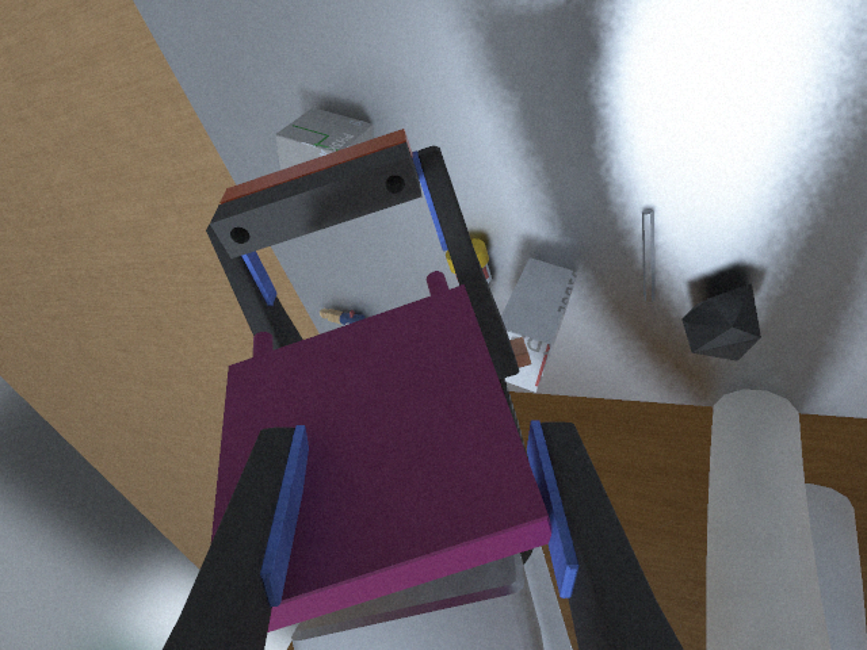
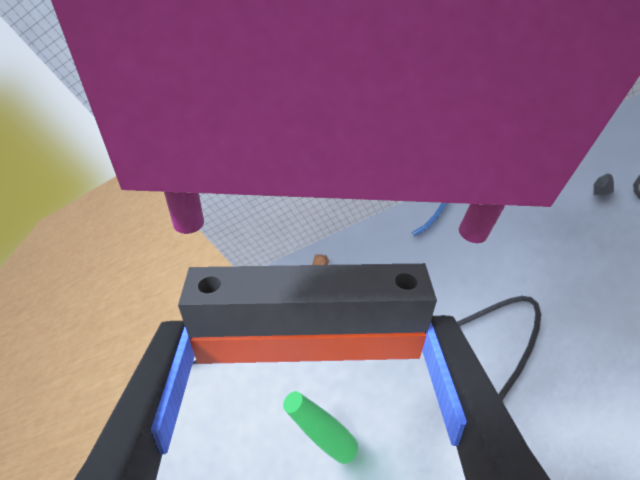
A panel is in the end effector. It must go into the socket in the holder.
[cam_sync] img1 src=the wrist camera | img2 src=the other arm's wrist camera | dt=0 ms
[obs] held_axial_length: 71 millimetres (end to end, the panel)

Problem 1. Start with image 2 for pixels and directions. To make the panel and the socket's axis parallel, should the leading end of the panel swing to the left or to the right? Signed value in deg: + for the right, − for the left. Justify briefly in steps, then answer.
Leading end at (333, 230)
30 mm back along its center line: (360, 49)
If it were straight, that would be at (341, 37)
The difference has a component of 17.5 px to the right
At about 8.64 px/mm, that's 17.5 / 8.64 = 2.0 mm
Its tail end leans asin(2.0 / 30) = 4° that way, so its leading end points to the left
Answer: 4
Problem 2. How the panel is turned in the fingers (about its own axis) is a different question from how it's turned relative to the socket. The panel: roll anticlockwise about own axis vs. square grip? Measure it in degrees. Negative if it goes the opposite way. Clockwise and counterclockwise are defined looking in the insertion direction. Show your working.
Across its leading end, its midline runs from (174, 224) to (485, 235)
Square in the fingers, that would run from (189, 194) to (491, 269)
So it's rolled about 16° anticlockwise
Answer: 16
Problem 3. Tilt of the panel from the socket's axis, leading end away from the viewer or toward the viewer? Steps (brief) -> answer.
If it were straight, the panel would be seen about 50° from end-on
It's seen about 43° from end-on
Its tail end leans 50 - 43 = 7° toward the viewer, so its leading end points away from the viewer
Answer: away
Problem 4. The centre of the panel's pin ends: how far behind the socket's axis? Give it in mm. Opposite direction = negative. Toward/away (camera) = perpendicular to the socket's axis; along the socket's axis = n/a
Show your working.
Image 2: leading end at (333, 230), socket at (308, 283)
Image 1: leading end at (348, 307), socket at (316, 210)
Let g be the gap along the axis, d the offset away from image 2's camera, and s the offset to the right in image 2
s ≈ 4.9 mm
In image 2 it looks 8.6 mm out along the axis: 0.68 g + 0.74 d - 0.03 s = 8.6
In image 1 it looks 22.6 mm out along the axis: 0.45 g - 0.77 d - 0.45 s = 22.6
Solving: g = 29.3 mm, d = -15.1 mm
Answer: -15.1
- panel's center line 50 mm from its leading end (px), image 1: (369, 476)
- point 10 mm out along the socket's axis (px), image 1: (313, 226)
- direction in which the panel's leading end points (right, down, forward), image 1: [-0.19, -0.67, 0.72]
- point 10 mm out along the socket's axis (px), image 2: (307, 252)
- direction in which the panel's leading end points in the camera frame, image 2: [-0.07, 0.67, 0.74]
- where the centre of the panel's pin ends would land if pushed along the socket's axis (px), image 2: (329, 335)
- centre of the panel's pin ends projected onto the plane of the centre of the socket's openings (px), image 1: (351, 250)
